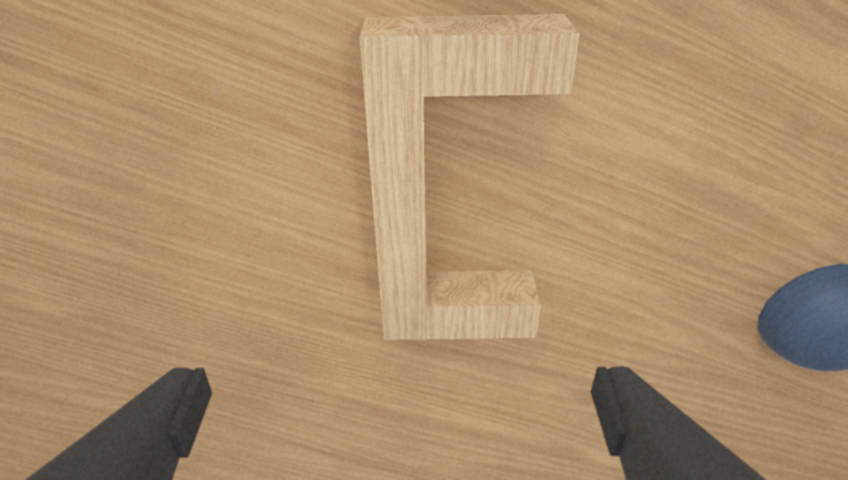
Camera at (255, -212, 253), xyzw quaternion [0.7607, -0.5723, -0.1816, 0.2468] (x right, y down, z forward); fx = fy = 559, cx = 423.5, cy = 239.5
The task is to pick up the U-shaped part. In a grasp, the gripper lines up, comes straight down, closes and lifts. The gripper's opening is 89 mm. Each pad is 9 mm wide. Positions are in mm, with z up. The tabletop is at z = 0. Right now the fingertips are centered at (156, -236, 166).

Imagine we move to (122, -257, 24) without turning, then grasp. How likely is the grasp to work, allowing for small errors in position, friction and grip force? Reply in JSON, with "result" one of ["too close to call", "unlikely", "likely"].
{"result": "likely"}

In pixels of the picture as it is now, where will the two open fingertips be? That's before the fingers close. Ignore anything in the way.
(341, 200) and (527, 200)

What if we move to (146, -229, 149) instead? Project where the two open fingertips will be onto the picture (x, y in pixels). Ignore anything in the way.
(199, 347) and (535, 346)

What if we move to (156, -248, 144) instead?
(280, 322) and (612, 321)

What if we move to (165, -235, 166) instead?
(209, 354) and (607, 353)

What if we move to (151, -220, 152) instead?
(160, 336) and (512, 335)
